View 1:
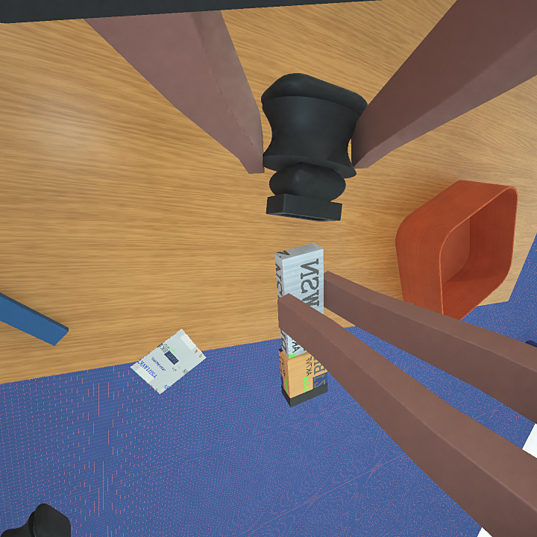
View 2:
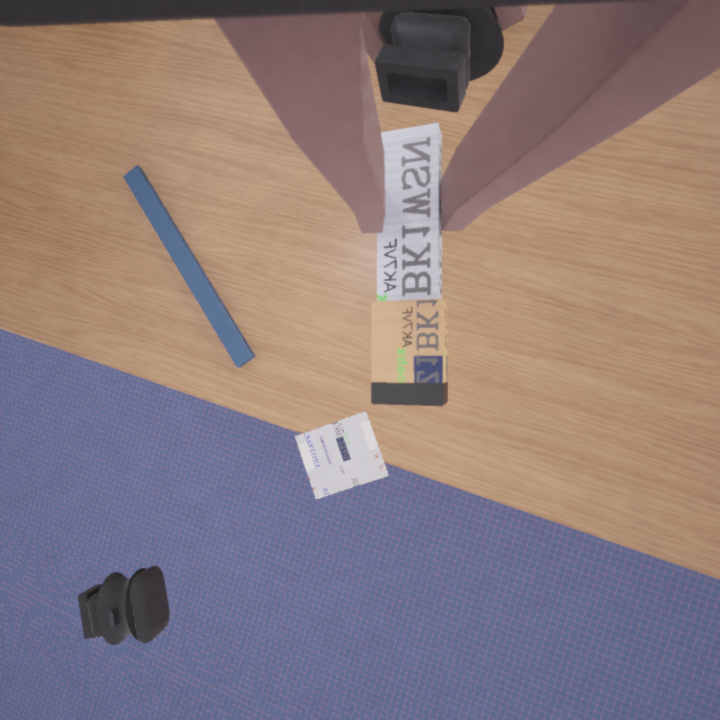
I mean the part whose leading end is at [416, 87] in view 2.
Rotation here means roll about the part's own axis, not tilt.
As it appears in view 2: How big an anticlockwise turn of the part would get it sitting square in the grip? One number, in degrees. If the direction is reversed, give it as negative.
27
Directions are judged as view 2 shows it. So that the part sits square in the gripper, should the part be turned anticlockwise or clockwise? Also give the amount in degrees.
Anticlockwise, 27 degrees
